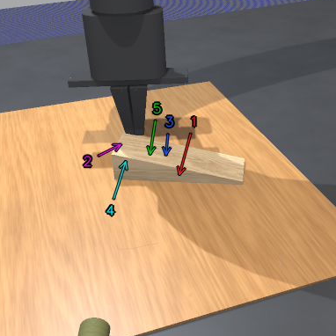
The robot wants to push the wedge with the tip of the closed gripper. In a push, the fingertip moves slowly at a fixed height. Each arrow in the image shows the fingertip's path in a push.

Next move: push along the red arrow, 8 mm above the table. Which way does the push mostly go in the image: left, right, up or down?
down

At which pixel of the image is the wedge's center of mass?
(164, 161)

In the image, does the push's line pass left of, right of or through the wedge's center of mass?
Right of it

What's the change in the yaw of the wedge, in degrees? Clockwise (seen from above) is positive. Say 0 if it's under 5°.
48
